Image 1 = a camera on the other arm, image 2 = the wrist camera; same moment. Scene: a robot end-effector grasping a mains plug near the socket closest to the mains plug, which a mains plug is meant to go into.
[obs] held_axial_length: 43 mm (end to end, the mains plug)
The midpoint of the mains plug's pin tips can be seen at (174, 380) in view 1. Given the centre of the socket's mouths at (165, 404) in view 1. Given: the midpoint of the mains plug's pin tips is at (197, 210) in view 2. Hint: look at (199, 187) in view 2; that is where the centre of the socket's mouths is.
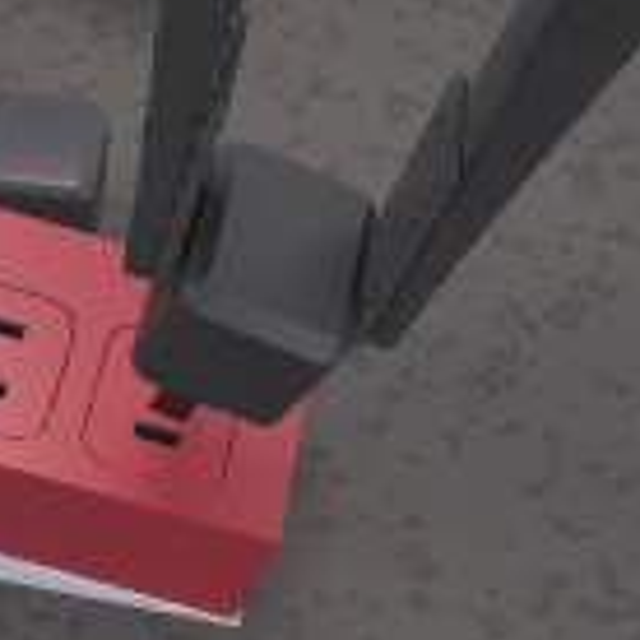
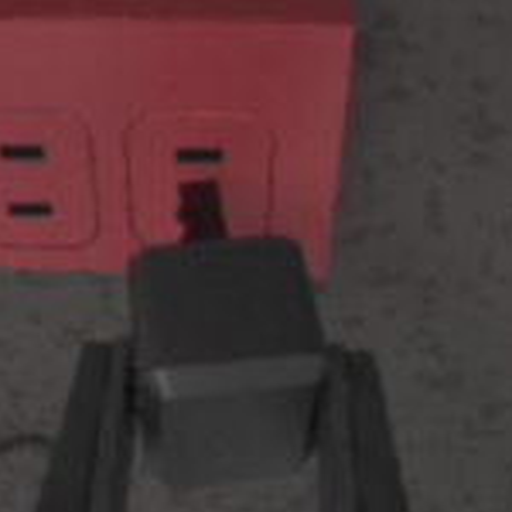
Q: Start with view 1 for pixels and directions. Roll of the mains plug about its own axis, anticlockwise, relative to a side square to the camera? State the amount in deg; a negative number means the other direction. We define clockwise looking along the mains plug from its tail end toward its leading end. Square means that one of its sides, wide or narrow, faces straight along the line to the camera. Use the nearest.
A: 21
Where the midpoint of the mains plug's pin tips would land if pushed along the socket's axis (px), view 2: (199, 185)
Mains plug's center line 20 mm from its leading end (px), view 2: (212, 305)

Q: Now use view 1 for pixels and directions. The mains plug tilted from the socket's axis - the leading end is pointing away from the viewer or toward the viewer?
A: Away

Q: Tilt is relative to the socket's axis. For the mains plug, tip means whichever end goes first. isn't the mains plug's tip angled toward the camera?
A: no
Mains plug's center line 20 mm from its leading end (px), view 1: (222, 321)
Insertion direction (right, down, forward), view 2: [0.04, -0.66, 0.75]
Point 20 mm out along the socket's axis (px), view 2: (192, 268)
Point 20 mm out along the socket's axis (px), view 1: (193, 331)

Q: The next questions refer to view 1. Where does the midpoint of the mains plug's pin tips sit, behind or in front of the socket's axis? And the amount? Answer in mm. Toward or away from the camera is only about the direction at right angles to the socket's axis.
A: 0 mm
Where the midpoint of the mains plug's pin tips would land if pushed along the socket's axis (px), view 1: (165, 403)
